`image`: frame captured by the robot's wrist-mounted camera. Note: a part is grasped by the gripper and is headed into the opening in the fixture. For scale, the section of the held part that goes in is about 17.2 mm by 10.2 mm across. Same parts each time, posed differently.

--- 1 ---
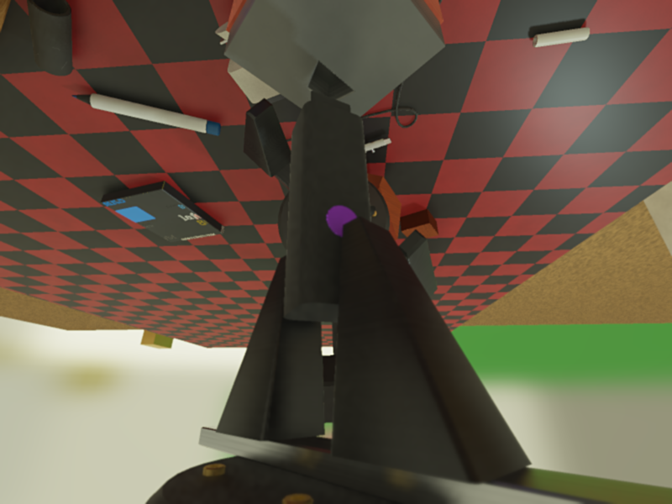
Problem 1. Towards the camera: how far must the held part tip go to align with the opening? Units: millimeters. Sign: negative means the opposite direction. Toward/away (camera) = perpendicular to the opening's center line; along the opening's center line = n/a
0.6
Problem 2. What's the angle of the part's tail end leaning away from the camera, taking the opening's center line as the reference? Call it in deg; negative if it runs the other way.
0
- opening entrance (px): (327, 86)

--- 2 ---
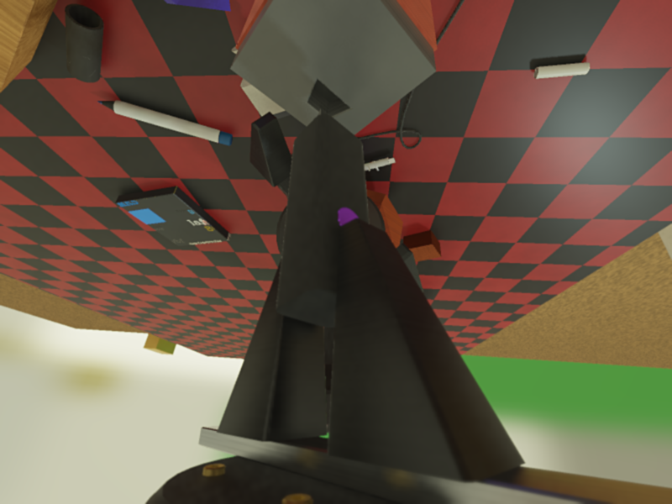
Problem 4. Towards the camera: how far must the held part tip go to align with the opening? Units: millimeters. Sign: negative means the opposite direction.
2.5
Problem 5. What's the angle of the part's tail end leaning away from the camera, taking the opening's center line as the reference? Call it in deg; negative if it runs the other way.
-6
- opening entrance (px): (325, 103)

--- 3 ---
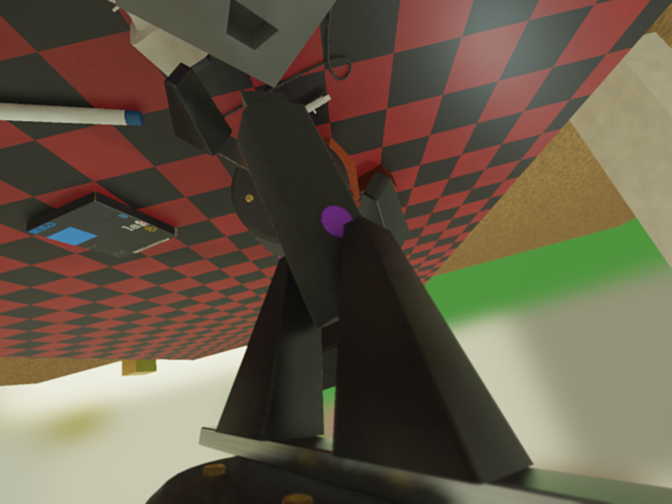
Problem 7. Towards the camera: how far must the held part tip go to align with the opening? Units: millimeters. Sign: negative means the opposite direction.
10.7
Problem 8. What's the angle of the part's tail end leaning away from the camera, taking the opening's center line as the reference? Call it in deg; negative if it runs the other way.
4
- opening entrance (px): (248, 29)
